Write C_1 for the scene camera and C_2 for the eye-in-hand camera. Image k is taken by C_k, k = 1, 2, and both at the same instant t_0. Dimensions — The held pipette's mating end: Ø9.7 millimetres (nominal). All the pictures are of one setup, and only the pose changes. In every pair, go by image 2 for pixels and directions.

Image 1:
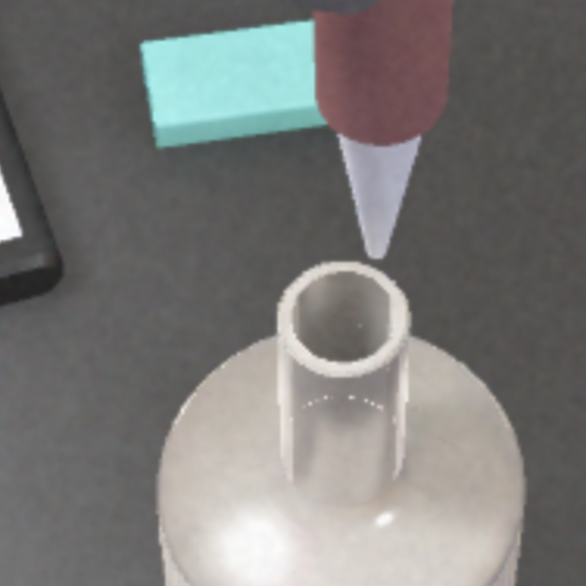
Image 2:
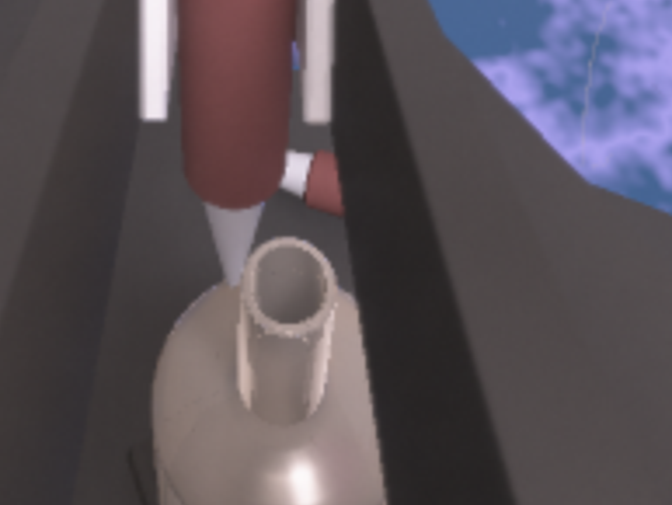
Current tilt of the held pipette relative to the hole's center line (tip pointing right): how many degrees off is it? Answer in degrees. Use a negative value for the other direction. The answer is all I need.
0
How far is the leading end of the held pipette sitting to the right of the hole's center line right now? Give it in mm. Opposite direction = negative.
-7.7
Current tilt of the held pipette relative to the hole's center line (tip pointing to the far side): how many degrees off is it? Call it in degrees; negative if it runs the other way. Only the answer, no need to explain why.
0

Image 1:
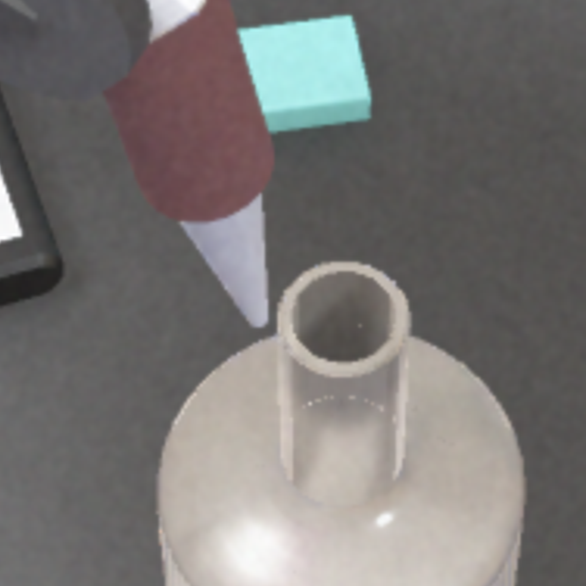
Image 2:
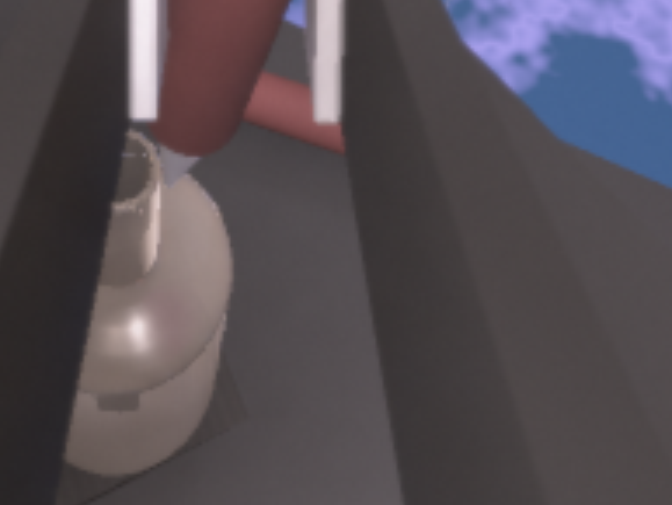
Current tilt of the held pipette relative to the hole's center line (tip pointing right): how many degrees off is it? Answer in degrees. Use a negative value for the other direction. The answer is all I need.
-4
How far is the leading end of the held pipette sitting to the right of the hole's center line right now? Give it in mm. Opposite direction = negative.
7.8
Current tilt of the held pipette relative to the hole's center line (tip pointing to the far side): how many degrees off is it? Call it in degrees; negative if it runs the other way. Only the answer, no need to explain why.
7

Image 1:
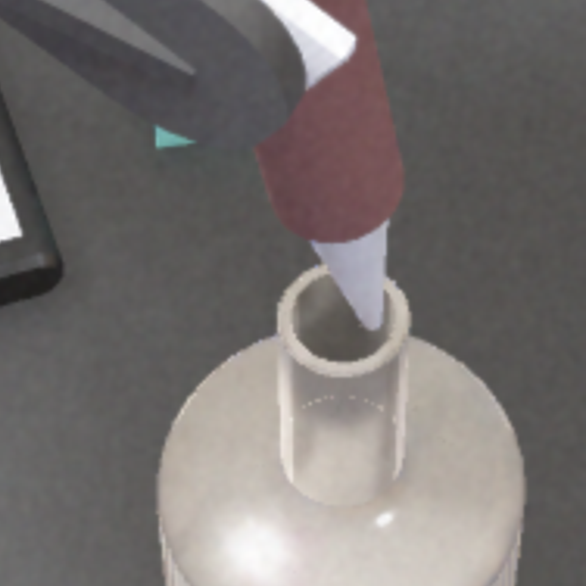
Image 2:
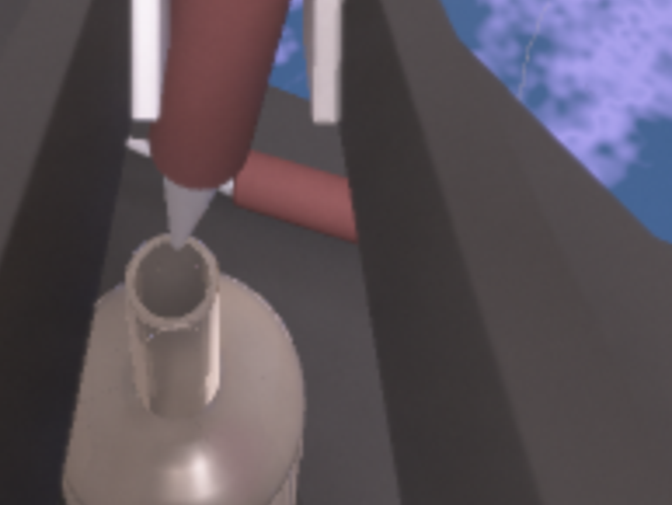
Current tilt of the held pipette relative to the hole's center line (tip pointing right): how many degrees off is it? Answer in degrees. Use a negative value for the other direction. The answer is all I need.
-6
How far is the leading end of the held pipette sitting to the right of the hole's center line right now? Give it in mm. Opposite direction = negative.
1.1
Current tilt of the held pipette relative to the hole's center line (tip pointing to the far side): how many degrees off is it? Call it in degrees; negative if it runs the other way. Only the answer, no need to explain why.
5
